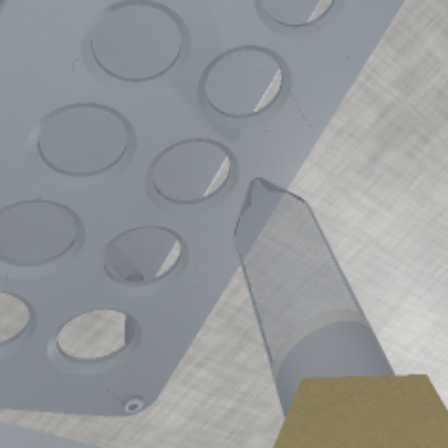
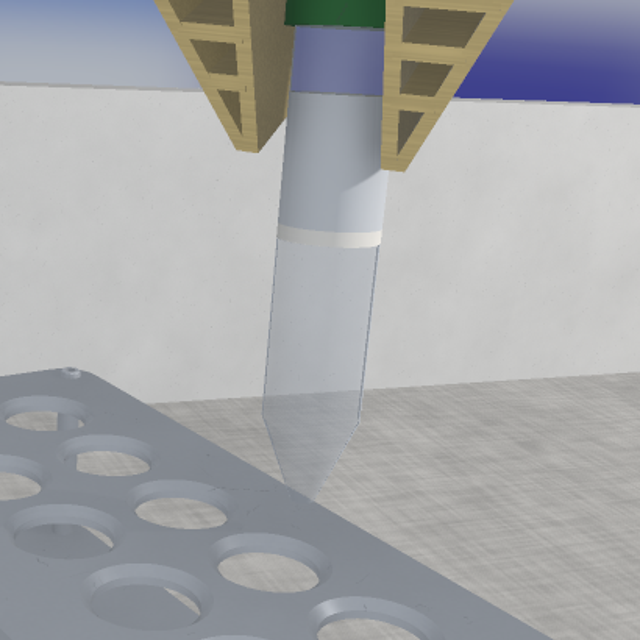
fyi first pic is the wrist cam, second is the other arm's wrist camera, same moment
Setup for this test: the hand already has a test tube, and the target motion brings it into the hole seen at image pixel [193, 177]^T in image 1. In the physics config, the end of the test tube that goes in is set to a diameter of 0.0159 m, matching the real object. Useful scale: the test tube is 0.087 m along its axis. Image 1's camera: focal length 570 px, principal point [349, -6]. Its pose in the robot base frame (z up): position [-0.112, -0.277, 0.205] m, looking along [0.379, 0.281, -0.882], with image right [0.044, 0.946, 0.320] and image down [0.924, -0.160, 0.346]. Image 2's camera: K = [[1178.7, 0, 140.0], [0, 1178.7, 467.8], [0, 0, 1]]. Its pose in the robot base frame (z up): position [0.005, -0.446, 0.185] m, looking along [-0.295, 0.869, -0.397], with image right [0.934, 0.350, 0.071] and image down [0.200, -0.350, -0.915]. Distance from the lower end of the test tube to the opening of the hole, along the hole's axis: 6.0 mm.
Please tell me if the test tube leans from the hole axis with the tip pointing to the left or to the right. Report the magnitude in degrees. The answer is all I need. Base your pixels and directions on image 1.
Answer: 4° left

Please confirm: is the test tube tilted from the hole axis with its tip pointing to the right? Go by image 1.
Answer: no

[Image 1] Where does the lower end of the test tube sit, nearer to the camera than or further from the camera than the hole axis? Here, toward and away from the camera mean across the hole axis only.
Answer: further

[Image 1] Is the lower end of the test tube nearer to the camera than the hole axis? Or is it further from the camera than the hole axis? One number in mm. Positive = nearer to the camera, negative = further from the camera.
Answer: -1.9

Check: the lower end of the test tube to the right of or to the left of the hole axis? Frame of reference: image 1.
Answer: right

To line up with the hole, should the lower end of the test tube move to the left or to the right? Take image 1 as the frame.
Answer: left

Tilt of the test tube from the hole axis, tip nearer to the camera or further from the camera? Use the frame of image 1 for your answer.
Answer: further

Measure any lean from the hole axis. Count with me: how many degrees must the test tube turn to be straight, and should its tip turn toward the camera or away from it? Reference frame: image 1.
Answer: 3 degrees, toward the camera.
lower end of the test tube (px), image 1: [257, 185]
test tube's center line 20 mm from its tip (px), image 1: [282, 248]
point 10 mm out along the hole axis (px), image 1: [196, 208]
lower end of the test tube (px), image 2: [302, 499]
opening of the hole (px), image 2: [269, 561]
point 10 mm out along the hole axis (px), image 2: [276, 504]
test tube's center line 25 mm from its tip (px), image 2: [316, 353]
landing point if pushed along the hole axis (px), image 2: [297, 530]
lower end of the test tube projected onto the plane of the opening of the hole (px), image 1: [252, 168]
